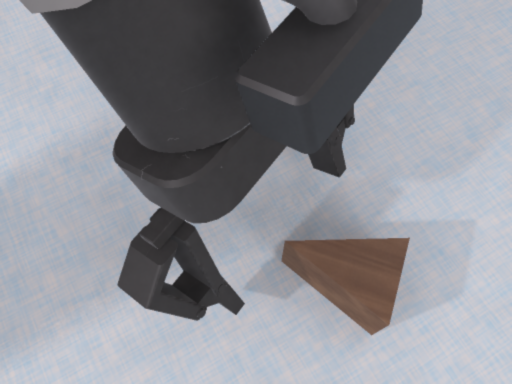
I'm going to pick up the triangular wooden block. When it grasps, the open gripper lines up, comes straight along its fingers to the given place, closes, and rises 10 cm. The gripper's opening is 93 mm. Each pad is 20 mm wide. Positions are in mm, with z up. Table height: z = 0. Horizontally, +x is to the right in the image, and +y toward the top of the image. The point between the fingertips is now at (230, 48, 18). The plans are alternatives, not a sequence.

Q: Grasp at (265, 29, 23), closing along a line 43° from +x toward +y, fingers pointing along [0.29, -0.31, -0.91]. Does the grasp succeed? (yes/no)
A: yes

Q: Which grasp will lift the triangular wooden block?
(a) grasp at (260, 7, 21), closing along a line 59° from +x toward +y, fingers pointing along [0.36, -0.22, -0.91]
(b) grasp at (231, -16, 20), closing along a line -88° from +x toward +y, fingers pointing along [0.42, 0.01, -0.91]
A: (a)

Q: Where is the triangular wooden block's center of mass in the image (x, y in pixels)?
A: (353, 275)

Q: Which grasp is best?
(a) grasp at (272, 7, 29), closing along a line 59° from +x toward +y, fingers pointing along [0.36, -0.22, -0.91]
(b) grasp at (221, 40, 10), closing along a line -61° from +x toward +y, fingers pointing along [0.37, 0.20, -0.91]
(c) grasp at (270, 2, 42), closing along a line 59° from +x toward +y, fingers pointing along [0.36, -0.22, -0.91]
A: (a)

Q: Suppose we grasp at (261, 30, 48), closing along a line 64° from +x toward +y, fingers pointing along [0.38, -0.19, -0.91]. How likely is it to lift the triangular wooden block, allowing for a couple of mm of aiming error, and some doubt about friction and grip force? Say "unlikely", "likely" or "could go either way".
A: unlikely

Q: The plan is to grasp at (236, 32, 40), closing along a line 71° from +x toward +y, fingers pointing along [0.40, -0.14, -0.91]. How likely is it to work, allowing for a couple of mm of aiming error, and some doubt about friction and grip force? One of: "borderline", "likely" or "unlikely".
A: unlikely

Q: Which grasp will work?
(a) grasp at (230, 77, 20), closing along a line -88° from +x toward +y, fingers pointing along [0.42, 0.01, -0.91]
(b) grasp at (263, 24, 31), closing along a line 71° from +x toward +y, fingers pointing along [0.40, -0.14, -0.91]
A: (b)

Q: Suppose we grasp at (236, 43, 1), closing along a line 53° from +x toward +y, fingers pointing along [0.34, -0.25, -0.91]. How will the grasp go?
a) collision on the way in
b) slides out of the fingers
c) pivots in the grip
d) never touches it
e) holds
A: a
